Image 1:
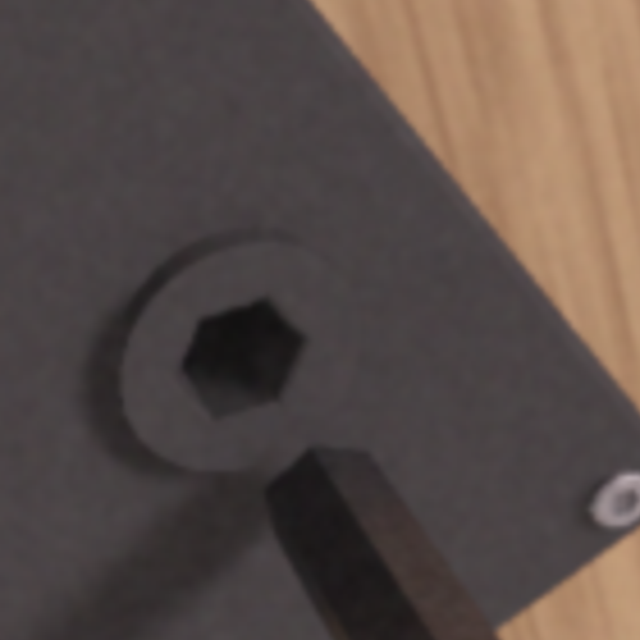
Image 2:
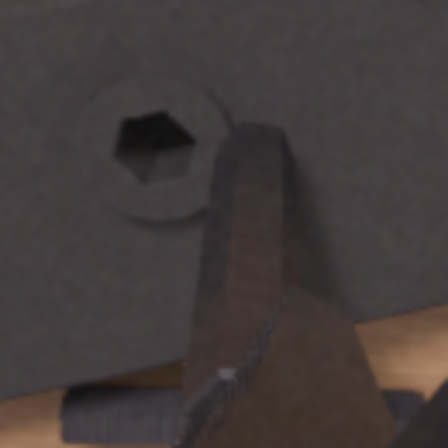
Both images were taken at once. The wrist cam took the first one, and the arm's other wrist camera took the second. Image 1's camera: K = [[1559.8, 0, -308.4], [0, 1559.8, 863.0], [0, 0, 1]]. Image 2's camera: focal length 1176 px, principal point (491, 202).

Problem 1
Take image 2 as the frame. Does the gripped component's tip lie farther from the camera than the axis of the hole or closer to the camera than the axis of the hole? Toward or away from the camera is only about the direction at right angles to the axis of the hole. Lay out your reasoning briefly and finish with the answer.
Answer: Image 2: tip at (256, 154), hole at (154, 150)
Image 1: tip at (318, 491), hole at (239, 362)
Let g be the gap along the axis, d the offset away from image 2's camera, and s the offset to the right in image 2
s ≈ 12.0 mm
In image 2 it looks -3.9 mm out along the axis: 0.4 g + 0.91 d - 0.09 s = -3.9
In image 1 it looks 12.8 mm out along the axis: 0.46 g - 0.35 d + 0.82 s = 12.8
Solving: g = 3.1 mm, d = -4.4 mm
So: Closer
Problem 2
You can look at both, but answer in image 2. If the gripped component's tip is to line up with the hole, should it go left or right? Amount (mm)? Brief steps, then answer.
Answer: Tip at (256, 154), hole at (154, 150)
Gap along the axis ≈ 3.1 mm
Pushed straight in, it lands at (258, 145)
Its miss has a component of 98.2 px right
Scale that way ≈ 8.2 px/mm
Offset = 98.2 / 8.2 = 12.0 mm
So: Left, 12.0 mm
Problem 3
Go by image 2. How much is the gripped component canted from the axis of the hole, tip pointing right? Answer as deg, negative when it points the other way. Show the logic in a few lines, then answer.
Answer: Tip at (256, 154)
30 mm back along its center line: (249, 270)
If it were straight, that would be at (236, 266)
The difference has a component of 13.7 px right
At about 10.08 px/mm, that's 13.7 / 10.08 = 1.4 mm
Its tail end leans asin(1.4 / 30) = 3° that way, so its tip points left
So: -3
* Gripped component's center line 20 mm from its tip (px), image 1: (398, 619)
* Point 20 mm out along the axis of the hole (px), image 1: (311, 466)
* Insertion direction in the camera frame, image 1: [0.01, -0.63, 0.78]
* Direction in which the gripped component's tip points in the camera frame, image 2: [-0.15, -0.43, 0.89]
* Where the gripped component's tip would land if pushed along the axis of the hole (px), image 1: (307, 475)
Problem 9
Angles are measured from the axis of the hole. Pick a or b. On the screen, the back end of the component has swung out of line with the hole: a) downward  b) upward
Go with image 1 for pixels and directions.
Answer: a
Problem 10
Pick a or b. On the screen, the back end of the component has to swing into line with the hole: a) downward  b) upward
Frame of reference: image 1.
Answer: b
